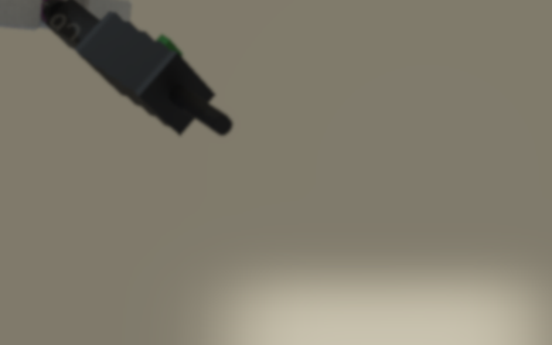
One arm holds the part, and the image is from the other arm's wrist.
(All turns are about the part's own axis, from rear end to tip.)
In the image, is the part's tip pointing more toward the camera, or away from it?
toward

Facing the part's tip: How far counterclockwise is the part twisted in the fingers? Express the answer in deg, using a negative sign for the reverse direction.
-30

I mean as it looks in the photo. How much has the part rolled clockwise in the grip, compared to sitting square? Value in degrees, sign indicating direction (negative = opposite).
30

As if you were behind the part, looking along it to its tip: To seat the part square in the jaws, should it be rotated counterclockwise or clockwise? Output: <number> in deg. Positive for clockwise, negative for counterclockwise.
30
